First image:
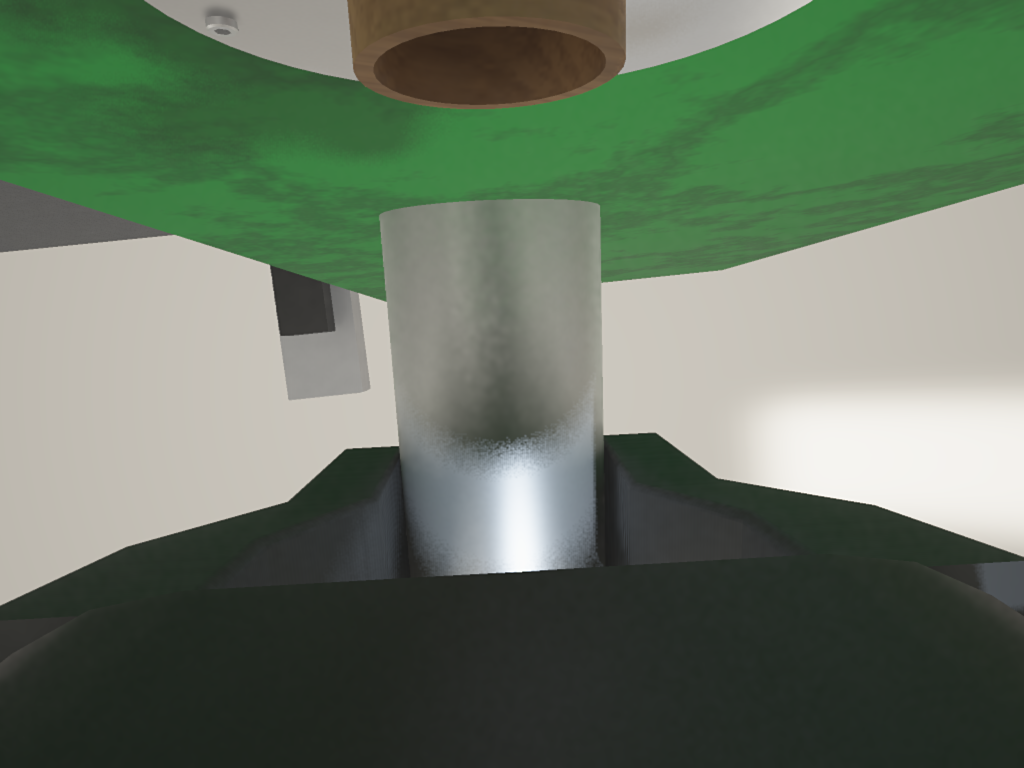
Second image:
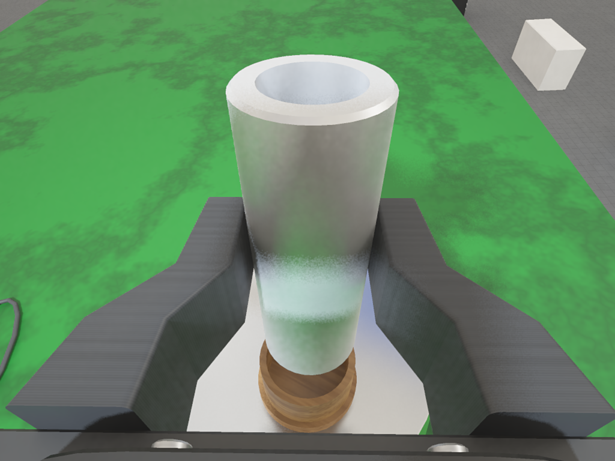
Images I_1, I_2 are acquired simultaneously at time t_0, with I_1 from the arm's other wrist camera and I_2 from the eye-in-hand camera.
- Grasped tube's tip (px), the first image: [490, 212]
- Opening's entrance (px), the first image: [490, 73]
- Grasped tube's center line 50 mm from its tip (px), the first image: [506, 531]
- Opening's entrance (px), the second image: [307, 356]
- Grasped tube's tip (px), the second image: [310, 330]
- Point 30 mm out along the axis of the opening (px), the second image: [307, 312]
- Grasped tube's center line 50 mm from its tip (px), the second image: [311, 226]
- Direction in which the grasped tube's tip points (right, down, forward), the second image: [0.00, 0.73, 0.68]
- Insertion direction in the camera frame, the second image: [0.00, 0.73, 0.68]
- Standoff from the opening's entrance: 18.9 mm
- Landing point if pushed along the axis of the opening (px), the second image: [309, 356]
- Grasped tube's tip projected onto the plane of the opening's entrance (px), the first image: [483, 72]

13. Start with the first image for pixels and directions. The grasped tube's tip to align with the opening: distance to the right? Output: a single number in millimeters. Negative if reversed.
1.0

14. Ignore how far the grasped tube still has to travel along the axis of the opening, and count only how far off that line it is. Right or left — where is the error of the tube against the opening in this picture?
Left

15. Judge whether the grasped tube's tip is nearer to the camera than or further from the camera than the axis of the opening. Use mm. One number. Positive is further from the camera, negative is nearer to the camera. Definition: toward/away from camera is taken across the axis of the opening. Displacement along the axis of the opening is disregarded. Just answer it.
-0.3

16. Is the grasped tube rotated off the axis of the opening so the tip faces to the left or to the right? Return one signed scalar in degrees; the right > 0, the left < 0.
-0.1

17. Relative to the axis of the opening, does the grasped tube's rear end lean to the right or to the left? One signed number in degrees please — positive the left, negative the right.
-0.1
